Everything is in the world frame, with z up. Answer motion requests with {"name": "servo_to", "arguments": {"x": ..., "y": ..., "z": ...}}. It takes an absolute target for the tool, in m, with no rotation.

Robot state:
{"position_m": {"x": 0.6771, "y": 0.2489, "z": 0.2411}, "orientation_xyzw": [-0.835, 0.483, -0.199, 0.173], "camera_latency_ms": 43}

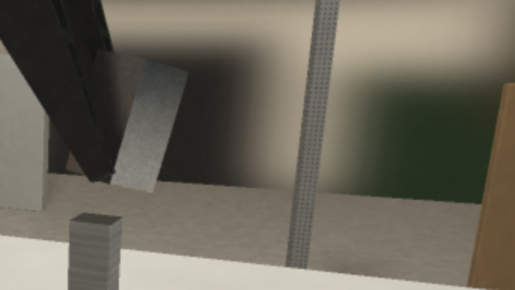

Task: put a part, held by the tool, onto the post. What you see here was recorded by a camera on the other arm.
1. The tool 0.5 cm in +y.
{"name": "servo_to", "arguments": {"x": 0.6771, "y": 0.2539, "z": 0.2411}}
